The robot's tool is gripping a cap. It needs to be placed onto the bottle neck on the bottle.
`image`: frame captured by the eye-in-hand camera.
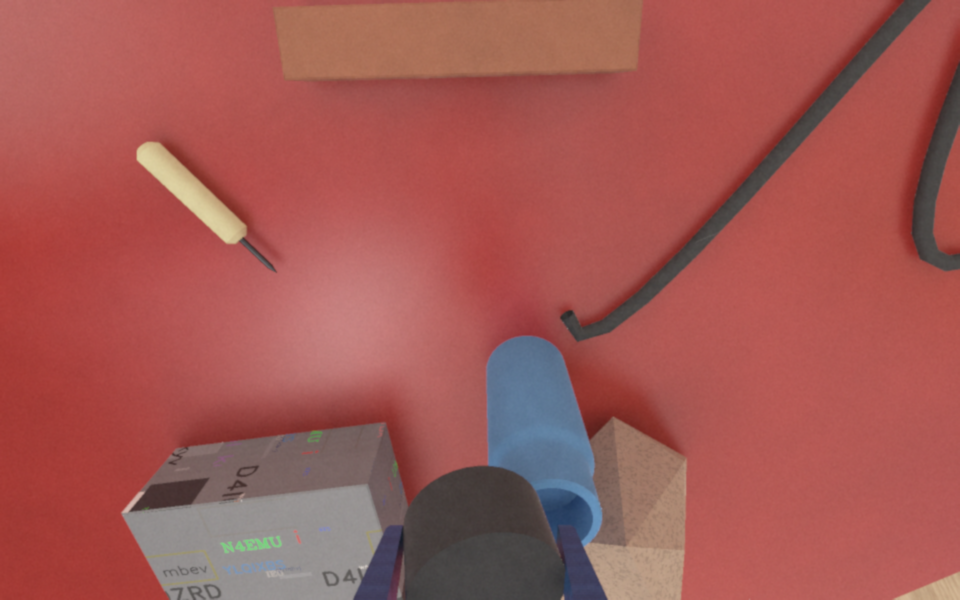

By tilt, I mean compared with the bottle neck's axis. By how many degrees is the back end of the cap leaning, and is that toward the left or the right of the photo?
10°, toward the right.

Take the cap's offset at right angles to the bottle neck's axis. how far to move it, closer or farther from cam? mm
farther, 11.4 mm

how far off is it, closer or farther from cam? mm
closer, 11.4 mm

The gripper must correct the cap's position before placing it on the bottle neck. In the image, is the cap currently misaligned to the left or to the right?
To the left

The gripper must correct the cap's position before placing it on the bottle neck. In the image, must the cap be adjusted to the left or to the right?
To the right
